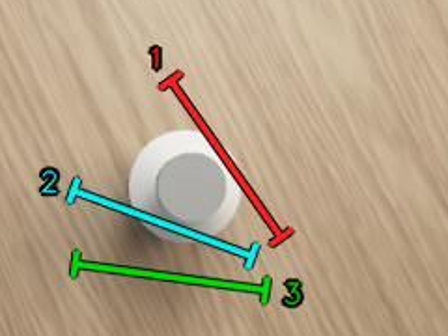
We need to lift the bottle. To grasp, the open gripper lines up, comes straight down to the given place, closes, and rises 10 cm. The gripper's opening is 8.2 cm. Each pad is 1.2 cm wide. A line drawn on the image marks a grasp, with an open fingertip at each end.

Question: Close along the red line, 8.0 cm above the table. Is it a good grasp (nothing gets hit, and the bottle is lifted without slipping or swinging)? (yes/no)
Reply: no
